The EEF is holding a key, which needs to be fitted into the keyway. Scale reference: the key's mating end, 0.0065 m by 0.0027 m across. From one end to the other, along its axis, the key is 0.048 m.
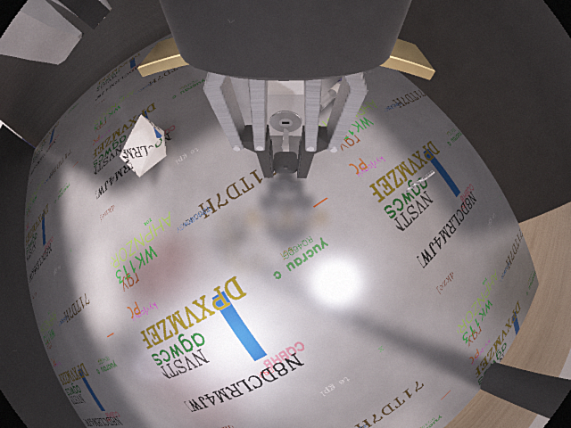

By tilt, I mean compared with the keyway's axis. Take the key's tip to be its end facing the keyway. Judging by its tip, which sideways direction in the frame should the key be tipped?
Right
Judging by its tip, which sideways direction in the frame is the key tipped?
Left
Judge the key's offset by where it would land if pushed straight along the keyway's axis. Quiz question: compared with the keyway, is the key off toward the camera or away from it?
Away from it
